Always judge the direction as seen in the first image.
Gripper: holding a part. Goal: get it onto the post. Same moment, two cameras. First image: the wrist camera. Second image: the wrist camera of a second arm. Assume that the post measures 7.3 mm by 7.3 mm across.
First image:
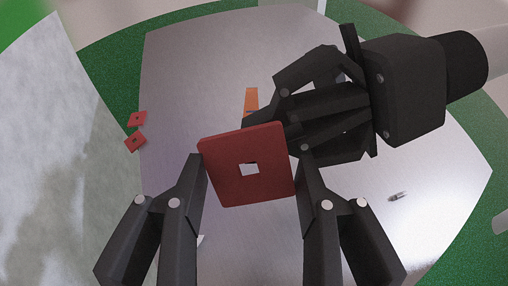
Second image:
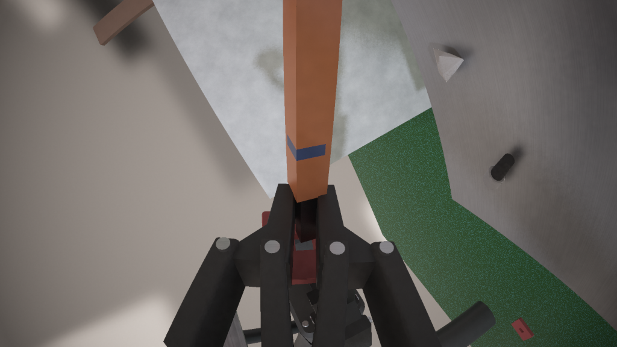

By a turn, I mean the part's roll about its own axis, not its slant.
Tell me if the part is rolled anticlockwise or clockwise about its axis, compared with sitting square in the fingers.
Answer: Anticlockwise
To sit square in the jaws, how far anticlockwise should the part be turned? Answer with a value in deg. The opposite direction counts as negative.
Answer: -15
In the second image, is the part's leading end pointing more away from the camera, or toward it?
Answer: Toward
